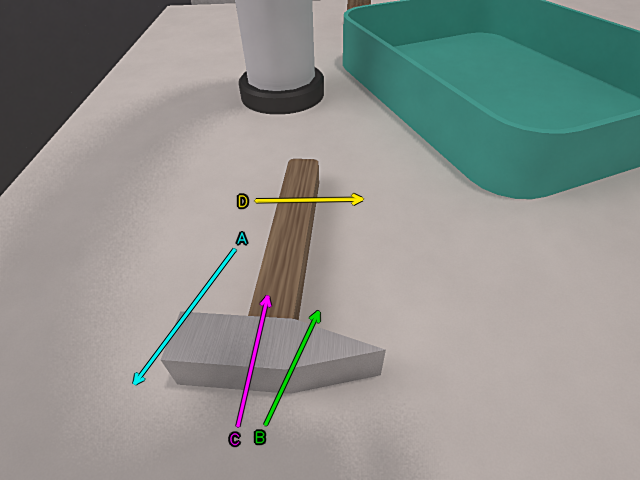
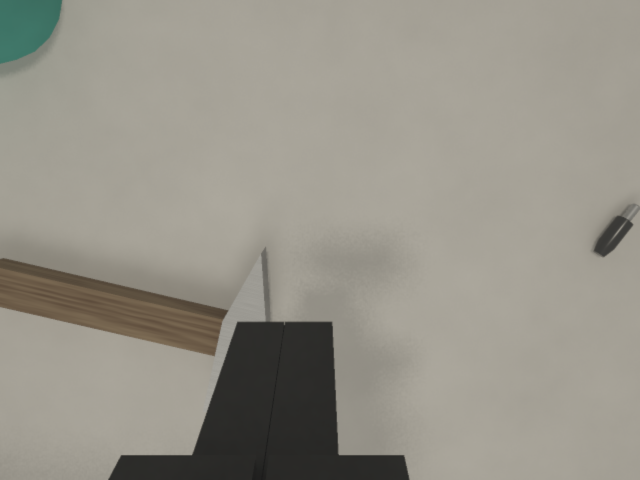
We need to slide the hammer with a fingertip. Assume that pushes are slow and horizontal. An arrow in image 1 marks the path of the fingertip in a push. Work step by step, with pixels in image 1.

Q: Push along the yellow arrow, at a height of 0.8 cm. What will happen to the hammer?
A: Center of mass: (262, 340)
Path: (256, 200) to (361, 199)
Looking along the push, its line passes 11.5 cm left of the center of mass.
Pushing on the left turns it clockwise.
Answer: It slides, and turns clockwise by about 30° (seen from above).
